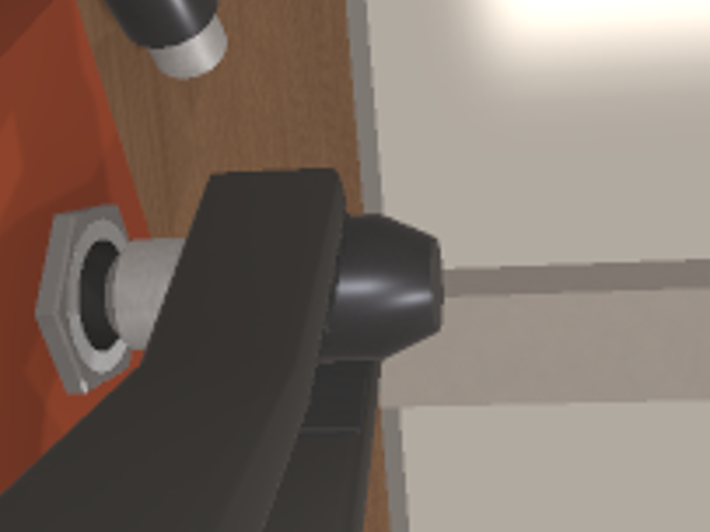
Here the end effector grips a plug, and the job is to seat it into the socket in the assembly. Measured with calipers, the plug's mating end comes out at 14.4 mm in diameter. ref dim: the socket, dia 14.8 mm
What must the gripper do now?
It's lined up and straight, so guide it straight in.
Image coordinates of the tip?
[121, 294]
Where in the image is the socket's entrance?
[103, 295]
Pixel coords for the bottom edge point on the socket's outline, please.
[103, 352]
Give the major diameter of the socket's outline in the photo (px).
113 px
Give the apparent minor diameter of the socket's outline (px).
50 px
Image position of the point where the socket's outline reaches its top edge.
[104, 238]
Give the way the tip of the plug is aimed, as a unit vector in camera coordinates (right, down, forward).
[-0.99, 0.05, 0.11]
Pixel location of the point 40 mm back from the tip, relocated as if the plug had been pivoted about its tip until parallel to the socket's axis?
[422, 284]
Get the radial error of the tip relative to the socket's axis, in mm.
0.1 mm
